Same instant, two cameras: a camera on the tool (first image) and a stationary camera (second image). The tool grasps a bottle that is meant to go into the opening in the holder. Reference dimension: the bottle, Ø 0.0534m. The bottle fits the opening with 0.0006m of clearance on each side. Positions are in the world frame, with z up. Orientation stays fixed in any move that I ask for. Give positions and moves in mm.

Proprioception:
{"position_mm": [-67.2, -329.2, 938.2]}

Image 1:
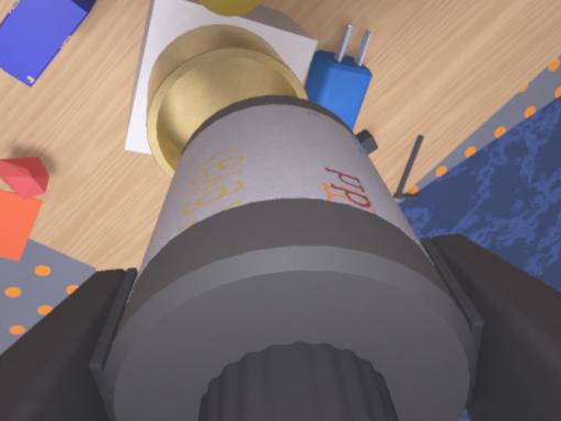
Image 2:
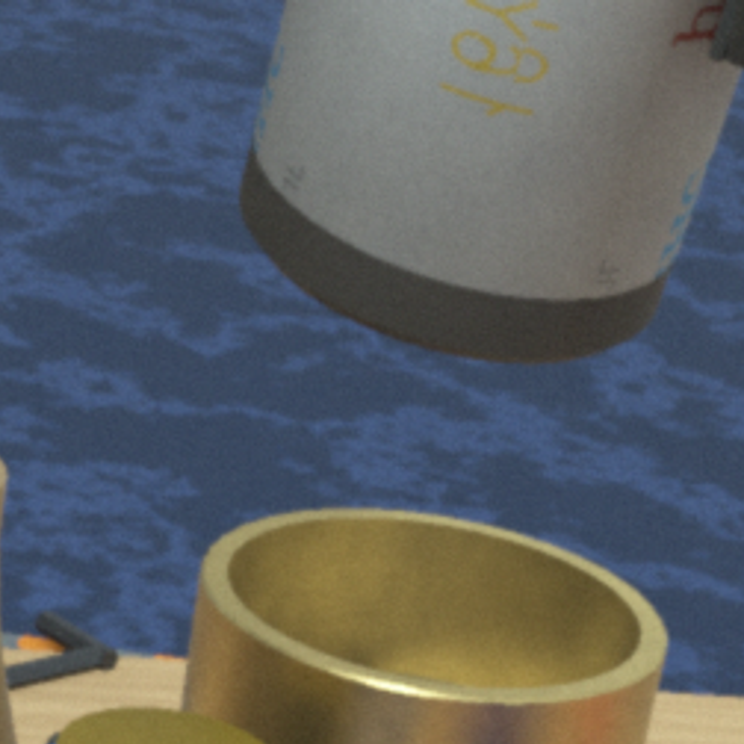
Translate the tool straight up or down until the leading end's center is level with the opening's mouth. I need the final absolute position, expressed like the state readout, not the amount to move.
[-67.2, -329.2, 892.8]
